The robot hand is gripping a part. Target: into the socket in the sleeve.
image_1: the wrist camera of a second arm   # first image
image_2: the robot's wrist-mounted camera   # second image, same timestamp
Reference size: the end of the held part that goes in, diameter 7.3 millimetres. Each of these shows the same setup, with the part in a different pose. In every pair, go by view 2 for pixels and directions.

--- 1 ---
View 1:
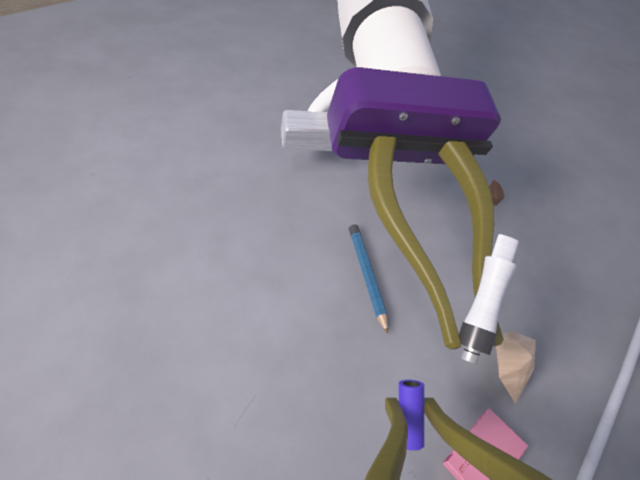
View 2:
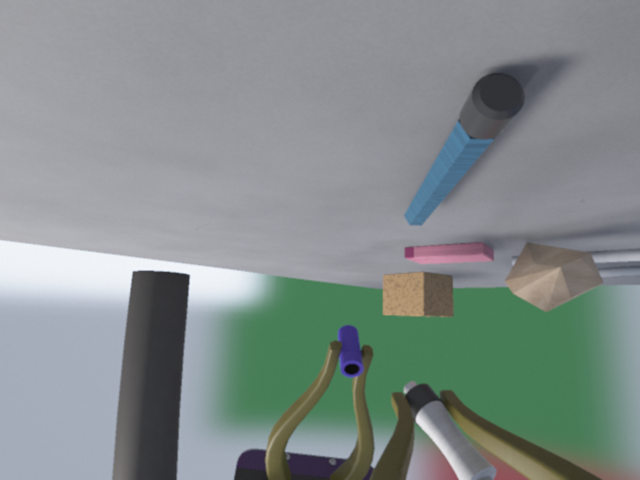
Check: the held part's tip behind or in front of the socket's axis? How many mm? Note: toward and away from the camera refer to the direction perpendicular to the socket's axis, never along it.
behind, 8.1 mm
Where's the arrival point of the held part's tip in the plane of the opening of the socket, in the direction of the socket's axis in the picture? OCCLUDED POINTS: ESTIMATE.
[405, 372]
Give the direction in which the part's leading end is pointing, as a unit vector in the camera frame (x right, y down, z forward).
[-0.37, -0.42, 0.83]

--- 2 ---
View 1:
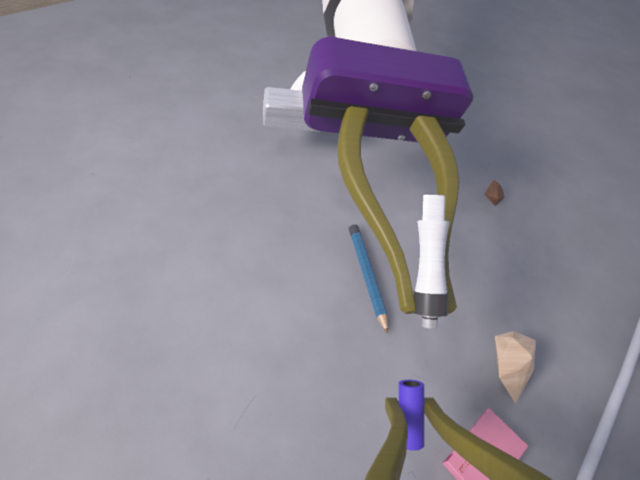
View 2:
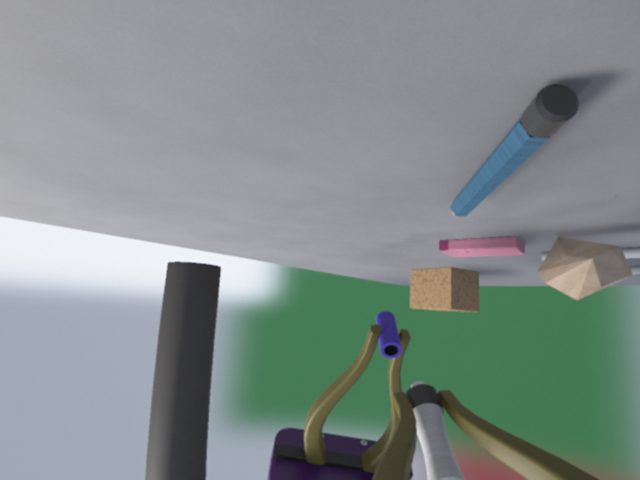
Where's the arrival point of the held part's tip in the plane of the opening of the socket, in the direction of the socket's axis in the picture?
[409, 349]
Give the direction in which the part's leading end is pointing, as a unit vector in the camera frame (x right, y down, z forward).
[-0.01, -0.46, 0.89]

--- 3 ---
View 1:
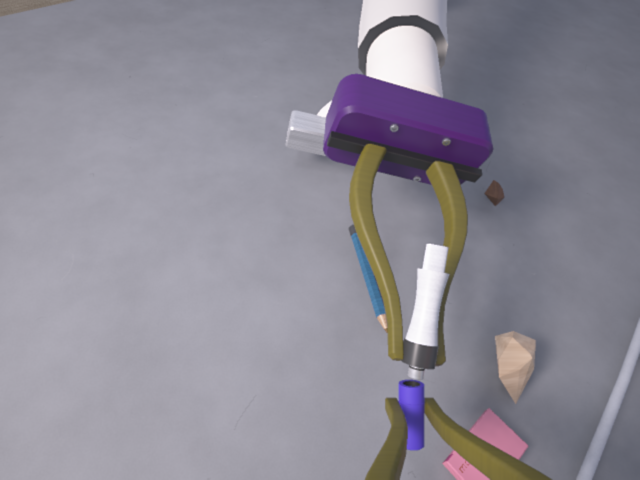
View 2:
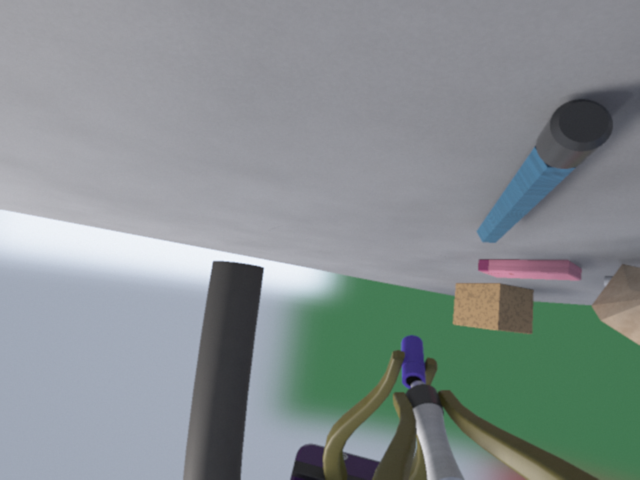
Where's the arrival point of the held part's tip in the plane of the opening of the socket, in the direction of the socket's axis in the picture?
[417, 381]
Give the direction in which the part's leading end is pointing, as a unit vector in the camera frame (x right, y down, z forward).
[-0.01, -0.46, 0.89]
